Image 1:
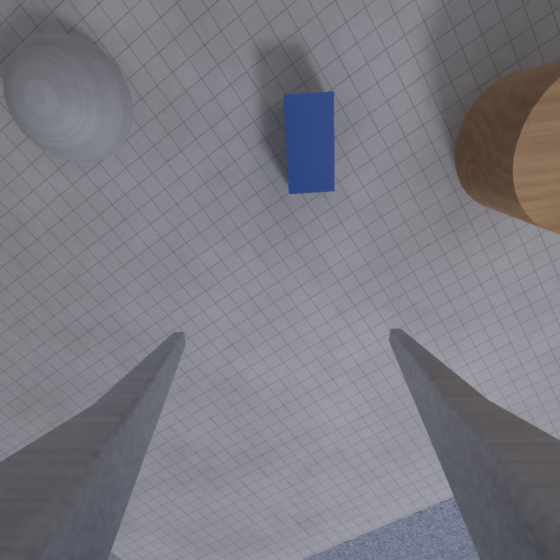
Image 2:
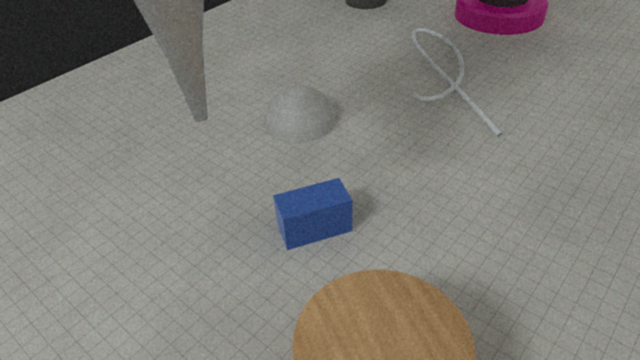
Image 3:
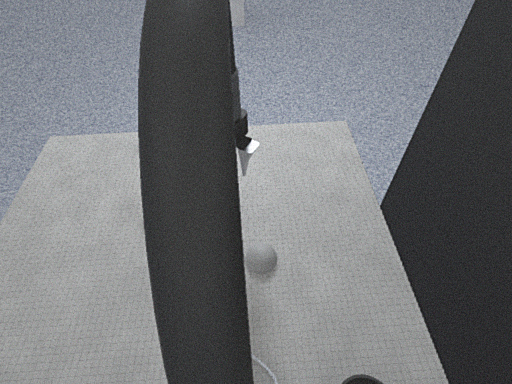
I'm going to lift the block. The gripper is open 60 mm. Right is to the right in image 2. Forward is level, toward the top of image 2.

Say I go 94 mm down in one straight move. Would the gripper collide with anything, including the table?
No
